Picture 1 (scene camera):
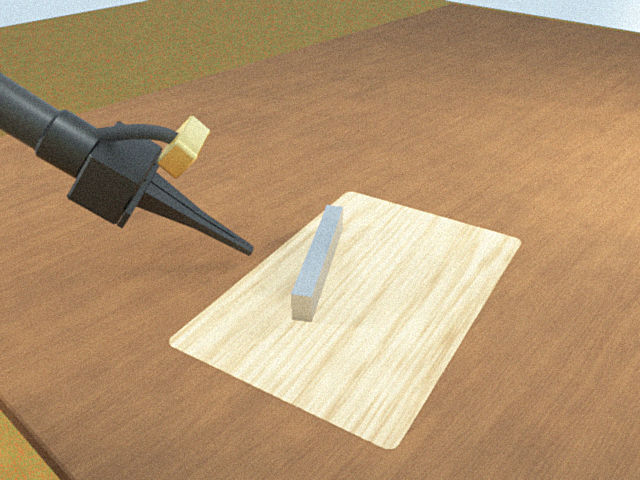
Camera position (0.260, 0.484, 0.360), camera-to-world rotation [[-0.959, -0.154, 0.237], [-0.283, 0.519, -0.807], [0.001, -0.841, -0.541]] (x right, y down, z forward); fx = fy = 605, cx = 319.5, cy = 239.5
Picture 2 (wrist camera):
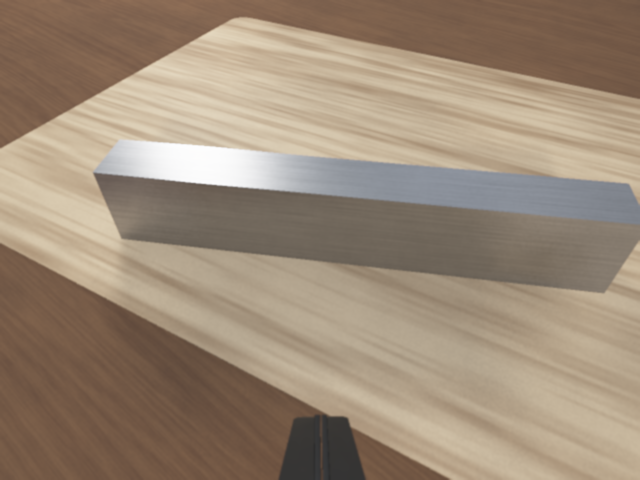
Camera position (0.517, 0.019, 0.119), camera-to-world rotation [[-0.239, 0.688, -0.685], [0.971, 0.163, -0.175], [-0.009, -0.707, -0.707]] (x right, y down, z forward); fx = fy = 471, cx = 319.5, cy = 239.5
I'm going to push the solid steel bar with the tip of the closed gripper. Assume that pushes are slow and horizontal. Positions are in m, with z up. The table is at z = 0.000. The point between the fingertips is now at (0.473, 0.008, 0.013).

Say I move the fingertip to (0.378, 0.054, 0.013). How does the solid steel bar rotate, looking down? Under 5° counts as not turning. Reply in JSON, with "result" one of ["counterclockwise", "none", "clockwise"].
{"result": "counterclockwise"}

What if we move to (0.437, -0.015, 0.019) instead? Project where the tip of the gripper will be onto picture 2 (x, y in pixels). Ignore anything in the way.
(272, 277)
